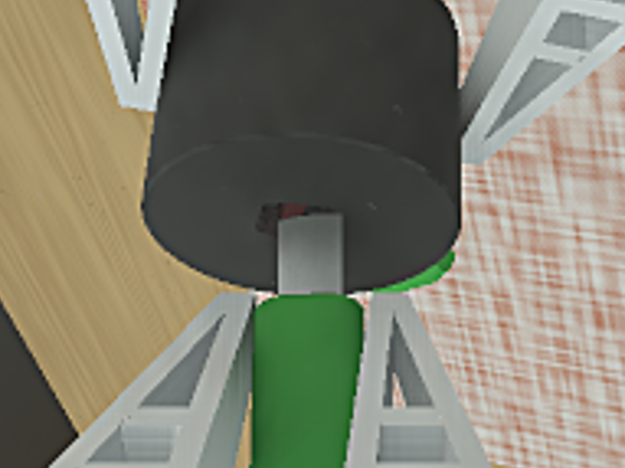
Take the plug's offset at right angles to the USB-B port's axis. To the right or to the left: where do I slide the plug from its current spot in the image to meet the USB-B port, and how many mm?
To the left, 2.3 mm
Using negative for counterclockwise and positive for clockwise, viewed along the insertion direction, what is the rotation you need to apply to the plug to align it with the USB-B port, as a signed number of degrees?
+14°
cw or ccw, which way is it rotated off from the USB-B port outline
ccw
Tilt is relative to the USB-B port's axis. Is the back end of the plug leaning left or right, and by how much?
Right, 3°
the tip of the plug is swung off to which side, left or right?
left
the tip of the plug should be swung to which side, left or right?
right
